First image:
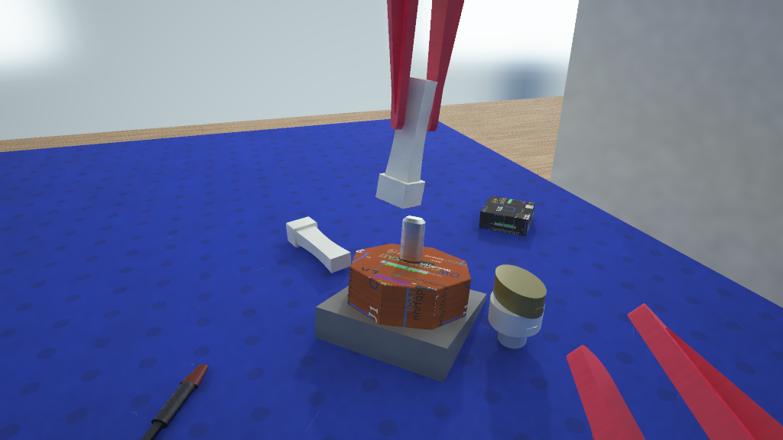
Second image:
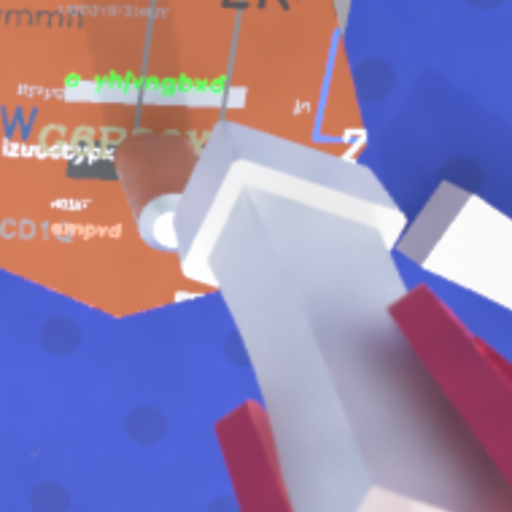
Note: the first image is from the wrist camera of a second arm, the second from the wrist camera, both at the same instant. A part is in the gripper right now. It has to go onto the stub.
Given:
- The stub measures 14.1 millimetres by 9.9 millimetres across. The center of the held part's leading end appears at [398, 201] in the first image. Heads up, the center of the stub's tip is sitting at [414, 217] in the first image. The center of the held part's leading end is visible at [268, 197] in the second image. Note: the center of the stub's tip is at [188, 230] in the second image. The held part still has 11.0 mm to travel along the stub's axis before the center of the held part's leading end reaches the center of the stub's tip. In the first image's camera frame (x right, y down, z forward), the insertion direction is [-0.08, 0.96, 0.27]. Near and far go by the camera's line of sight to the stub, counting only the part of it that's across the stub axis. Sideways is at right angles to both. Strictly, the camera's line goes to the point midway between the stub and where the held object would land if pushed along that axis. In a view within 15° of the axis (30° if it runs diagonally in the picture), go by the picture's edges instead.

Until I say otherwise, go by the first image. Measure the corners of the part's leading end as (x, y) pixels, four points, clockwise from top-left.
[374, 197], [394, 194], [421, 205], [402, 209]
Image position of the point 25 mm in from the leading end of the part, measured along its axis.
[405, 159]
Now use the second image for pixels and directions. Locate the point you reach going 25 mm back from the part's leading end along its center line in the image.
[311, 289]
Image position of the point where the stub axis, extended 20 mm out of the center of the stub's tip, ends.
[223, 302]
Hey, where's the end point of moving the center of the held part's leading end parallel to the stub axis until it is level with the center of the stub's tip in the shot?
[245, 163]
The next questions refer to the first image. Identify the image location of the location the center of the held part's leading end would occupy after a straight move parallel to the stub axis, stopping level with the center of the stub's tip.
[396, 219]
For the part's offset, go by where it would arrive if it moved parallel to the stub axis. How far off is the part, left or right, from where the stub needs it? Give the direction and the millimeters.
10.5 mm left
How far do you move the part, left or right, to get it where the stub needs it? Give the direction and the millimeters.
10.5 mm right
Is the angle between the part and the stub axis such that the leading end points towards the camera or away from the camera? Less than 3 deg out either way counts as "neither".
Away
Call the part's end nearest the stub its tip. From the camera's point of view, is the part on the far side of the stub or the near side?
The near side
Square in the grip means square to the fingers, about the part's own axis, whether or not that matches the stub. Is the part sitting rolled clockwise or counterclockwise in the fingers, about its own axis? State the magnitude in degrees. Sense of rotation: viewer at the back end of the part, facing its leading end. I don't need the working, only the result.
28 deg counterclockwise
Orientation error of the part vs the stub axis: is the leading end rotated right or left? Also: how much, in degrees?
5 deg left
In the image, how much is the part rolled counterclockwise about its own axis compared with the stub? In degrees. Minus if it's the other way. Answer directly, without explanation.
-15
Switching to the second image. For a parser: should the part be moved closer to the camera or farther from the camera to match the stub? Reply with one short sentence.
It should be moved farther from the camera.
